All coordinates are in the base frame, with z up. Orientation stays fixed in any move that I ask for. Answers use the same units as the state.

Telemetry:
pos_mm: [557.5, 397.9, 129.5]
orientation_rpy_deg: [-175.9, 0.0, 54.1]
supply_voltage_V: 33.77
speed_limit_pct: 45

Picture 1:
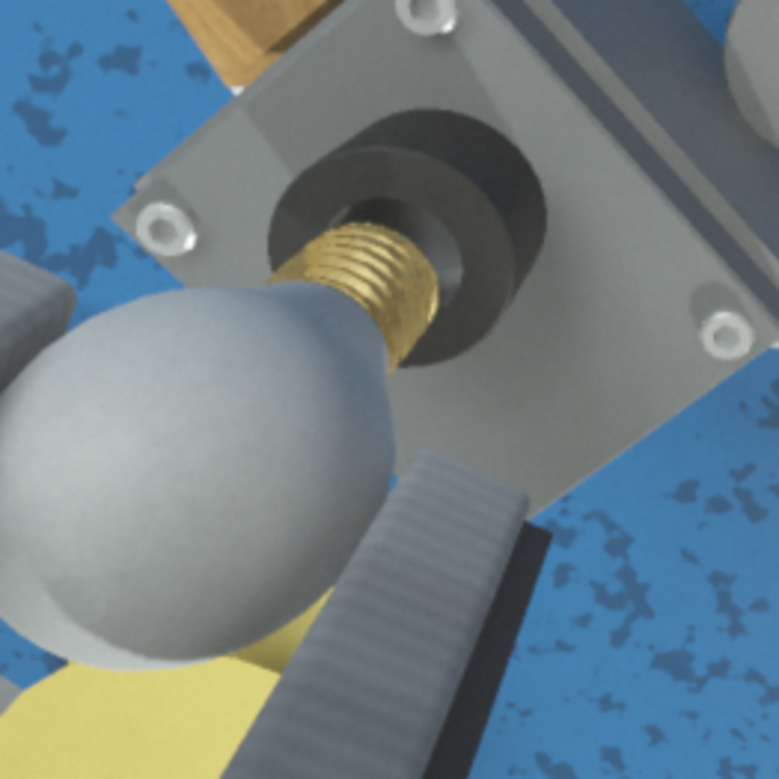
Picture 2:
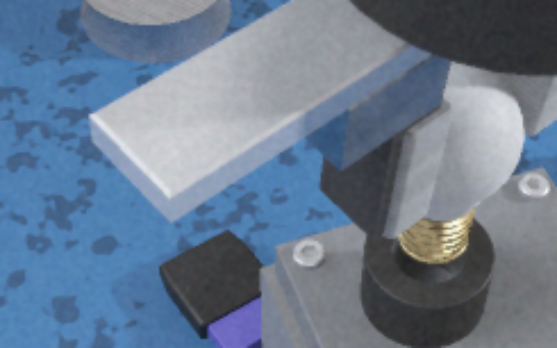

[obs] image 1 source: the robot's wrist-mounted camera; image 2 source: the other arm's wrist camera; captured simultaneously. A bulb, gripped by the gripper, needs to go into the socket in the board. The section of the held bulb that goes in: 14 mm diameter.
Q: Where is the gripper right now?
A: [557.5, 397.9, 129.5]

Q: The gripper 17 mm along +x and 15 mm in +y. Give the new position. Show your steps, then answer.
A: Now at [557.5, 397.9, 129.5]
Move by [17.0, 15.0, 0.0]
x: 557.5 + 17.0 = 574.5
y: 397.9 + 15.0 = 412.9
z: 129.5 + 0.0 = 129.5
So: [574.5, 412.9, 129.5]

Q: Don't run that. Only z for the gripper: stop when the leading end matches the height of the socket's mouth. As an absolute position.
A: [557.5, 397.9, 124.5]
